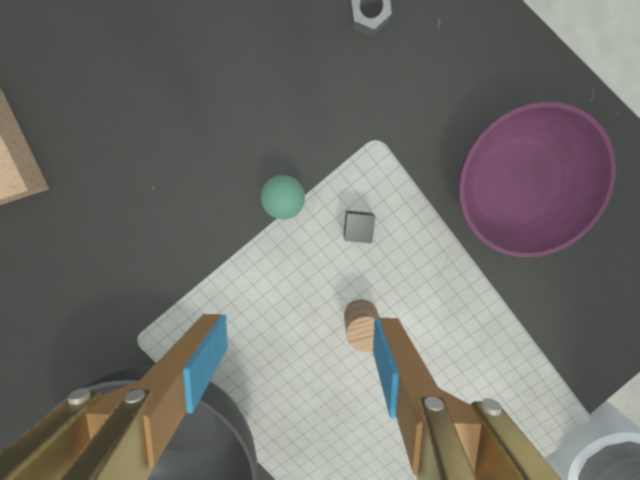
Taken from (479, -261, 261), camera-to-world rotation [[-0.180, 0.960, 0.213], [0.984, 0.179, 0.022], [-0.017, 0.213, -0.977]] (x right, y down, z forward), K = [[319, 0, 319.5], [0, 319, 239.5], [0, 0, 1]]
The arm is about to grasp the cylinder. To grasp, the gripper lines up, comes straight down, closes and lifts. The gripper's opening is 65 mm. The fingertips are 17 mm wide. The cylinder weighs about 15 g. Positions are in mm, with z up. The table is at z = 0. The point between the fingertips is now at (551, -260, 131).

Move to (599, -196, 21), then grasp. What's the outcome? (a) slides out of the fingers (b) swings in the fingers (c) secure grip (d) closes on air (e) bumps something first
c

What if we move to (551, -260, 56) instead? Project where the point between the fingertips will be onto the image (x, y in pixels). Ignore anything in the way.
(308, 277)

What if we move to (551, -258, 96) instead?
(307, 301)

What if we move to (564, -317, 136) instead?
(164, 343)

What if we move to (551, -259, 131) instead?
(301, 333)

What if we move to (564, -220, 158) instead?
(391, 419)

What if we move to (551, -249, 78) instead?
(323, 292)

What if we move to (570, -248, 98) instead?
(319, 337)

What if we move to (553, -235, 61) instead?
(344, 289)
